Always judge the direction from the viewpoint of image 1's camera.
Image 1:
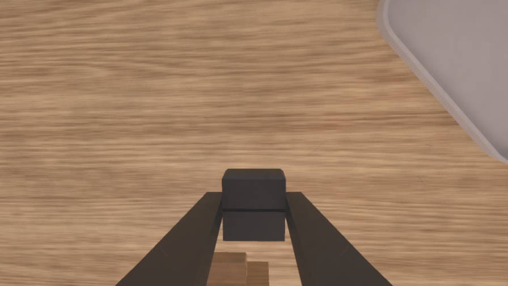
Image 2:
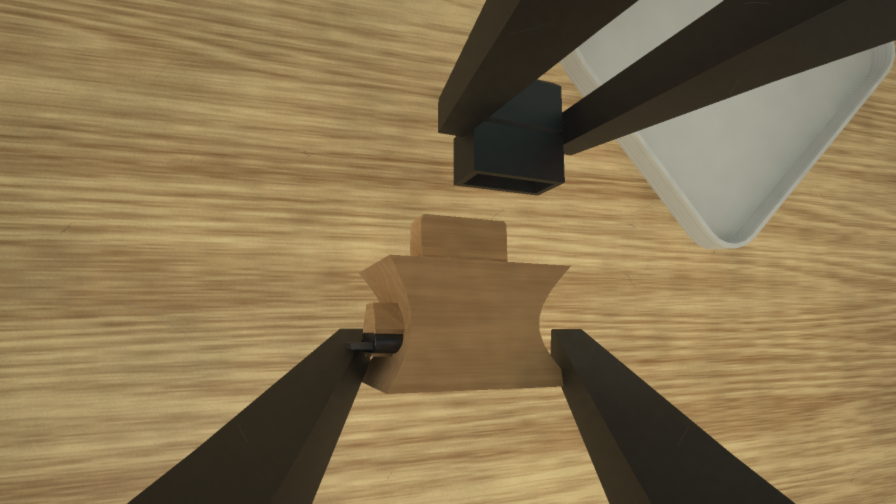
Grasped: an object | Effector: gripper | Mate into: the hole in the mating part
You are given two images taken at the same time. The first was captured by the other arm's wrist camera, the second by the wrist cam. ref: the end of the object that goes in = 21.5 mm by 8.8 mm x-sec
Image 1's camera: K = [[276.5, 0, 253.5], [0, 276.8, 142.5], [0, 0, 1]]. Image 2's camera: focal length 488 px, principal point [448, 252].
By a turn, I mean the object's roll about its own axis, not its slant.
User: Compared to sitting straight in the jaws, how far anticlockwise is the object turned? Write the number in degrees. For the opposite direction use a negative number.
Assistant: 22.5

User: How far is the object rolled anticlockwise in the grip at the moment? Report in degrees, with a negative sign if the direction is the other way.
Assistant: 22.5
